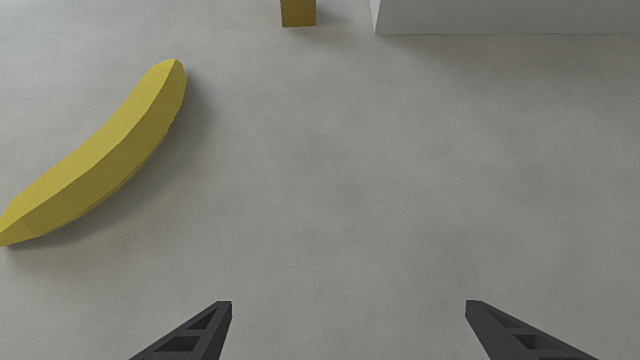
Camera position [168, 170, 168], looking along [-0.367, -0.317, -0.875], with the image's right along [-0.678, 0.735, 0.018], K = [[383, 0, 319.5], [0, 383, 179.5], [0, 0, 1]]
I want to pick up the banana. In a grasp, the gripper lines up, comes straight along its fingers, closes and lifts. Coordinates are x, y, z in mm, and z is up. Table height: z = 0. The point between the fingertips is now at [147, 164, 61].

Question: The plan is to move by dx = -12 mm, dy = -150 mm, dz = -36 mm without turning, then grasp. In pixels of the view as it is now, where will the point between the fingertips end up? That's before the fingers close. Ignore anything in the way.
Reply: [125, 86]

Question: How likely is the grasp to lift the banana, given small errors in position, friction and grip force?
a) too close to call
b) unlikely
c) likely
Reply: a

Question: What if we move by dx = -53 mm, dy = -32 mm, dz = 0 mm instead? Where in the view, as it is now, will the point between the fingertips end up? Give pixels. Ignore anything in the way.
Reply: [379, 127]
